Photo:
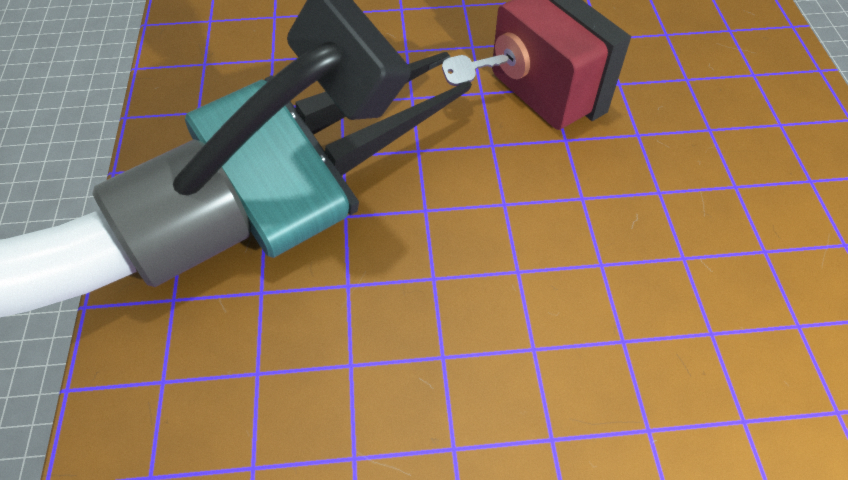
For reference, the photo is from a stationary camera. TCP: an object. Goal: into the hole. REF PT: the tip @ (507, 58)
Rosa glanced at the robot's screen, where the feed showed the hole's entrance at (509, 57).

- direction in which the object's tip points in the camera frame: [0.95, -0.27, 0.17]
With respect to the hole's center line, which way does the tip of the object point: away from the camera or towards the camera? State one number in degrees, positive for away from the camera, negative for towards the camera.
-11.5
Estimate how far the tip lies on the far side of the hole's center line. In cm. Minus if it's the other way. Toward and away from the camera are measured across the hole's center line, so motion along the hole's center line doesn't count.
+0.02
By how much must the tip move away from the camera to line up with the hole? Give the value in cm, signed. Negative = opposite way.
-0.02
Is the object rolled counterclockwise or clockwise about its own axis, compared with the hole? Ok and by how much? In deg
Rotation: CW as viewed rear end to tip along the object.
Unclear from this view: somewhere between 45.0 degrees clockwise and 1.0 degrees clockwise. I'd look again from closer, or from another side.
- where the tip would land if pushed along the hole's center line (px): (509, 57)
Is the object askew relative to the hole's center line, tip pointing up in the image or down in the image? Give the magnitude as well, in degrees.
down, 12.4 degrees
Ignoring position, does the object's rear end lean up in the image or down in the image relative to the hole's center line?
up
